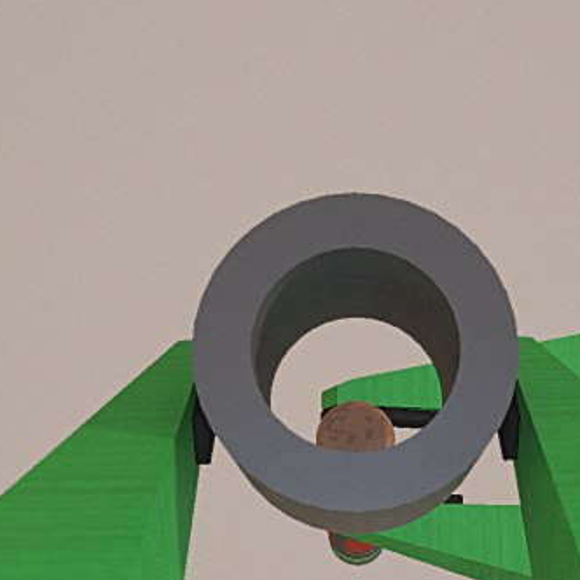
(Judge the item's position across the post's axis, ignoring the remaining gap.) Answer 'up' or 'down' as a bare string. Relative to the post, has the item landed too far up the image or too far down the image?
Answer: up
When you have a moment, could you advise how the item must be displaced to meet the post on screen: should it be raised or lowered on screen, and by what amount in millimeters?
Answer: Lowered, 2.5 mm
